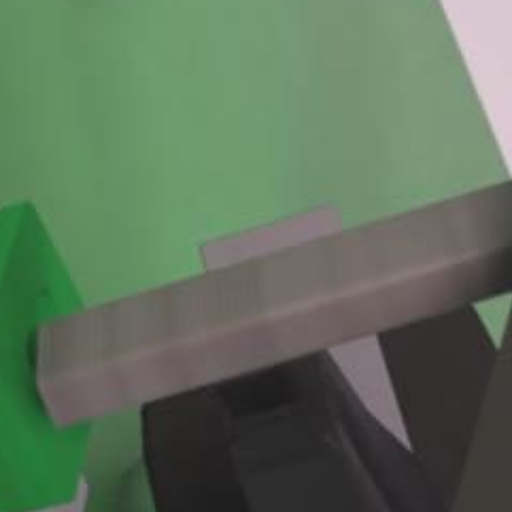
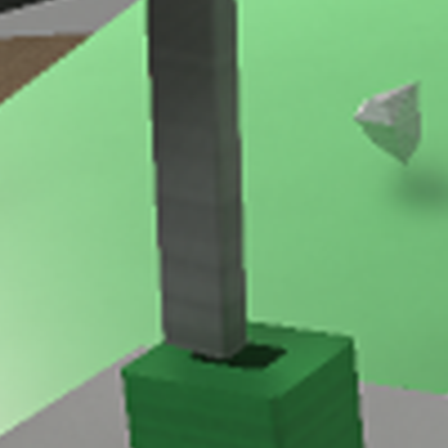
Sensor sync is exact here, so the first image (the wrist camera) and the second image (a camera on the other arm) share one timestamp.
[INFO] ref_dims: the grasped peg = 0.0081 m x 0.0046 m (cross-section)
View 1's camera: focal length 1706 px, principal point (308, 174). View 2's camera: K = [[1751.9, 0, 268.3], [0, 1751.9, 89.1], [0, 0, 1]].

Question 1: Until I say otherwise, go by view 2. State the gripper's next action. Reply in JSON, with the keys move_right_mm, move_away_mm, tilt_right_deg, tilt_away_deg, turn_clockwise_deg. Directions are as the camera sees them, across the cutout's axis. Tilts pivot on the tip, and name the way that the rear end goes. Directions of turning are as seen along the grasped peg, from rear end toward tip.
{"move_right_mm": 3.1, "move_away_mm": -2.6, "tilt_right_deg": -4, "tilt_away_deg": 7, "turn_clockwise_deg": 2}
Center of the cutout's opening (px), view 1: (50, 346)
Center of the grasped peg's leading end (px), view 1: (49, 374)
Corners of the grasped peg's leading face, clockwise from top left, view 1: (39, 318), (61, 365), (59, 433), (36, 385)
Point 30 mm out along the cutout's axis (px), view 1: (434, 237)
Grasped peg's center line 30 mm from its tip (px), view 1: (447, 254)
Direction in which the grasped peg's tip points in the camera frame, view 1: [-0.95, 0.29, 0.06]
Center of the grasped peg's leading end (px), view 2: (205, 341)
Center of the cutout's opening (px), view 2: (237, 354)
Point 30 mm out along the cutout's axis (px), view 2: (205, 66)
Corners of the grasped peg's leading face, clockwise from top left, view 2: (159, 342), (183, 322), (250, 340), (227, 360)
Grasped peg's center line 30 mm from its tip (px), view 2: (193, 65)
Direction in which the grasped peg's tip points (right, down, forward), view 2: [0.02, 0.93, 0.36]
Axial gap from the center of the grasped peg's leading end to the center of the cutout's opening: 0.8 mm
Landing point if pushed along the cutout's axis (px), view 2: (205, 348)
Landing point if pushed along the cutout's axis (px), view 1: (39, 377)
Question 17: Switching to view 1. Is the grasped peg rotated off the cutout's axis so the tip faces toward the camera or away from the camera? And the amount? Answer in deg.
Toward, 8°
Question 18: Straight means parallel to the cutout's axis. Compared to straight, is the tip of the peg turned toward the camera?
Yes
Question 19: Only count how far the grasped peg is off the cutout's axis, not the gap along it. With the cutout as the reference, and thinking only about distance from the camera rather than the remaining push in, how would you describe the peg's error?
Closer to the camera than the target
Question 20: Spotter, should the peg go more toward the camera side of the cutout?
No
